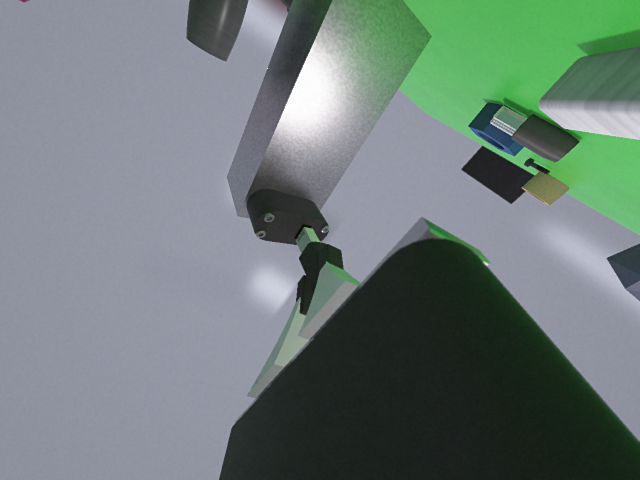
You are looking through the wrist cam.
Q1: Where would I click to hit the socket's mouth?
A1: (302, 232)
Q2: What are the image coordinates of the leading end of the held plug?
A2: (303, 234)
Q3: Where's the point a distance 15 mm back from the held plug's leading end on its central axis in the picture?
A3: (312, 251)
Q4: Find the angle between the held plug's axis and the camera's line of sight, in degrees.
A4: 48
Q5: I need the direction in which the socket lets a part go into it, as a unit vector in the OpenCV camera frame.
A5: [-0.37, -0.68, 0.63]
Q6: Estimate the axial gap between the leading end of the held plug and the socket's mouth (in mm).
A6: 2.0
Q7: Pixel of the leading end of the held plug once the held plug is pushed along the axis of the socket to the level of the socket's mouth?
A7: (302, 232)
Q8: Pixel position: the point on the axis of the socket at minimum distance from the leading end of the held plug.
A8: (303, 234)
